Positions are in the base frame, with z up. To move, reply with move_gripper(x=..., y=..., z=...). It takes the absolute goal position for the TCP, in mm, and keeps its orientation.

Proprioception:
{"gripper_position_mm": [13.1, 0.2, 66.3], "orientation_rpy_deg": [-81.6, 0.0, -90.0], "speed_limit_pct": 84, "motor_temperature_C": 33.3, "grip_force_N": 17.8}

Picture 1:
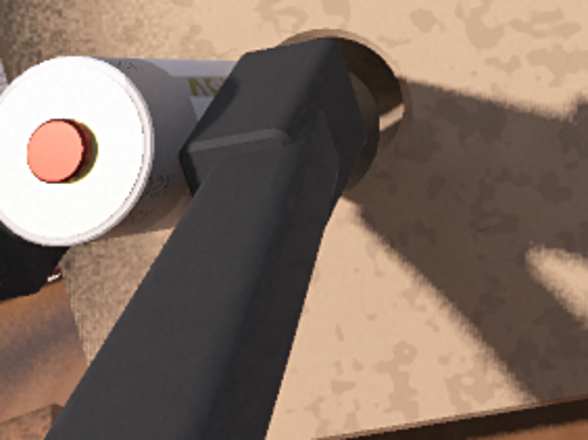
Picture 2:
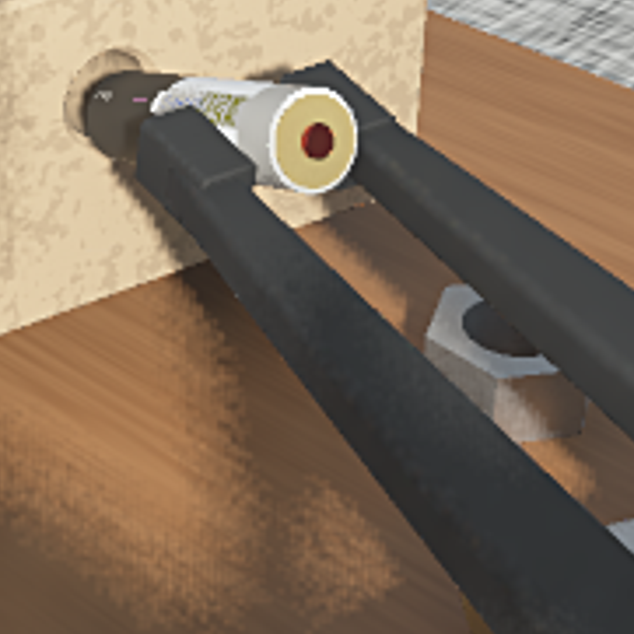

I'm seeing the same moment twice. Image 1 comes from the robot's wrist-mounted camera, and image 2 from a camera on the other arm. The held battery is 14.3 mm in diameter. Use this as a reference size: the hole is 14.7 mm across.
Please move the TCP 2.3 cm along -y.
move_gripper(x=13.1, y=-22.8, z=66.3)
